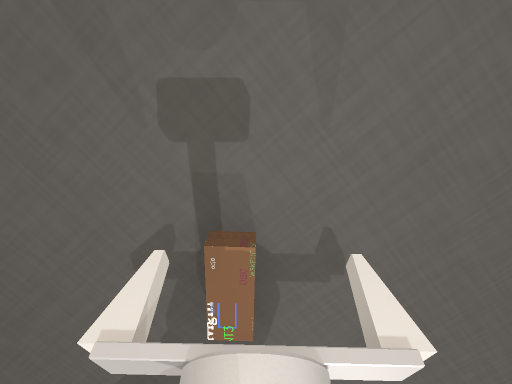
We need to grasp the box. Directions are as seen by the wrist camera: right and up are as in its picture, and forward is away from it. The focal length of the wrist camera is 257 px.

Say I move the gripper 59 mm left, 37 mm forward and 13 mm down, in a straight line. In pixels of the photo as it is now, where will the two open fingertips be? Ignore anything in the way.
[99, 261] and [242, 264]

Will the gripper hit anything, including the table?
Yes

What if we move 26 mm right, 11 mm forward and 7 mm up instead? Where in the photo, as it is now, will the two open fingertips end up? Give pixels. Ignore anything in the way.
[217, 239] and [385, 242]

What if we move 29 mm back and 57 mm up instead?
[144, 140] and [373, 144]

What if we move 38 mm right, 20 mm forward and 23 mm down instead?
[240, 285] and [399, 288]
